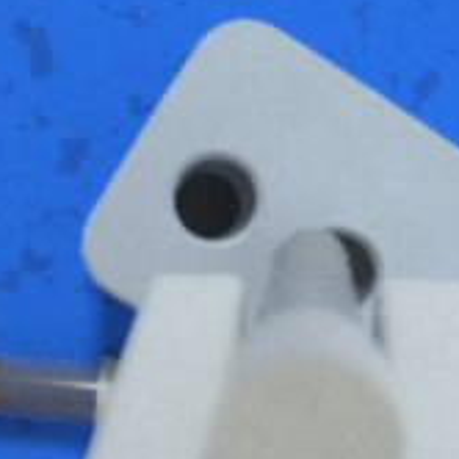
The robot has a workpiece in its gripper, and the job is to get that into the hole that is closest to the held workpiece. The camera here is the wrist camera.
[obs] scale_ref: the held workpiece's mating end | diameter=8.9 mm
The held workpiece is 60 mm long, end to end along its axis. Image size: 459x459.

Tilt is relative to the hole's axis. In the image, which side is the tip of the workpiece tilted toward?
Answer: Right

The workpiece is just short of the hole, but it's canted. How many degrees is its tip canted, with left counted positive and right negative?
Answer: -9.0°

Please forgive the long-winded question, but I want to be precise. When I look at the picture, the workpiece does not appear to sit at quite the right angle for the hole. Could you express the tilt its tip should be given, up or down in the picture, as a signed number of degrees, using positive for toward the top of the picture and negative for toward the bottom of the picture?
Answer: -7.5°

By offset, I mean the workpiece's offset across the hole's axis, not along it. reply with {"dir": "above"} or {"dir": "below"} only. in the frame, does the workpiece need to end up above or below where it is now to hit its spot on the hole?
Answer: {"dir": "below"}

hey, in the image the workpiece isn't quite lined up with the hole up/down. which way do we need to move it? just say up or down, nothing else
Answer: down

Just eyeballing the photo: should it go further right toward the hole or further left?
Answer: It should go further right.
